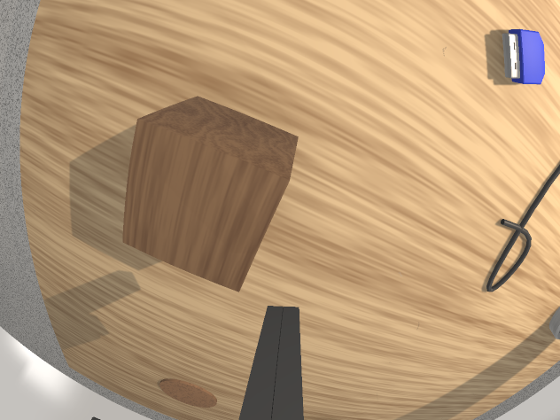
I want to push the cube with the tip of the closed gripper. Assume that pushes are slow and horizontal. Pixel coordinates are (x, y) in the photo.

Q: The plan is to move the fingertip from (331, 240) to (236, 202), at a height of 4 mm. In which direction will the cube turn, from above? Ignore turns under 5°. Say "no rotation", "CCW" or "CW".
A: CW
